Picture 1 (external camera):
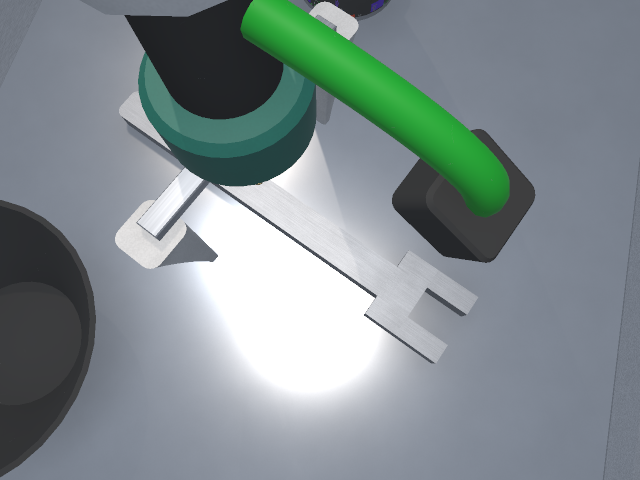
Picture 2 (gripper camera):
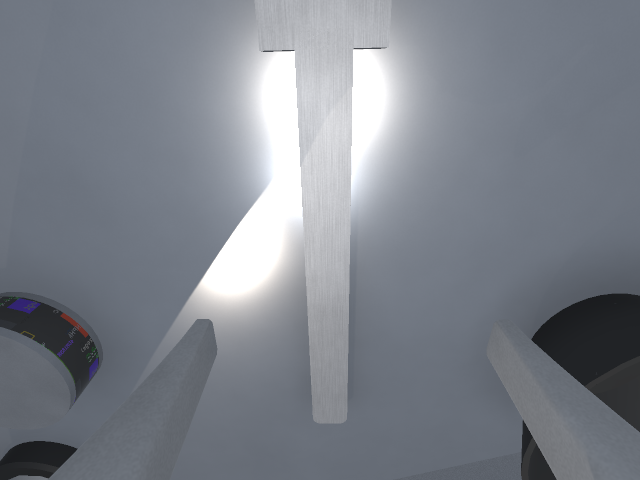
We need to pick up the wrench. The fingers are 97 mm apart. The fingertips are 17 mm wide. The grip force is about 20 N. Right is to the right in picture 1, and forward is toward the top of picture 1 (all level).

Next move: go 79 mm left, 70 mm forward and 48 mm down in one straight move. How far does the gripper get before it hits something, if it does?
All the way
